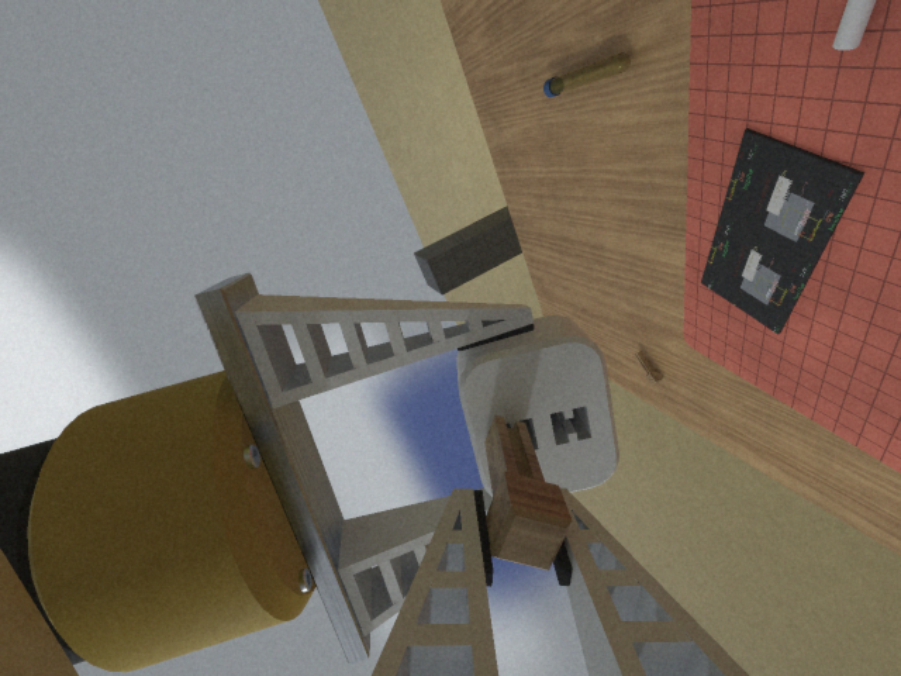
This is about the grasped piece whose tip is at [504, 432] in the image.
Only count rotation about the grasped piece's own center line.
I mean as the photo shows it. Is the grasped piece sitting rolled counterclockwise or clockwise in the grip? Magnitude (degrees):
Clockwise, 16°

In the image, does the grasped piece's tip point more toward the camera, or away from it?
Away
